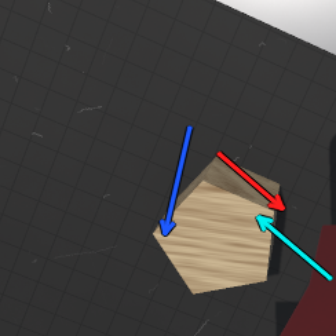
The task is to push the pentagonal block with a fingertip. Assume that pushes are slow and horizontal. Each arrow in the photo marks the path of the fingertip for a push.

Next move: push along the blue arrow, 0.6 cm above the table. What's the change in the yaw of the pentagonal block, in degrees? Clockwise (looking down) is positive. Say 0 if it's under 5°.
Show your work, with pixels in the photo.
The push goes from (189, 127) to (165, 233).
In the photo, it goes mostly down.
The center of mass is at (224, 224). Projected to the push's height, it's at (227, 216).
The push's line passes left of the center of mass.
Pushing down, left of the center of mass, turns it counterclockwise.
Answer: -24
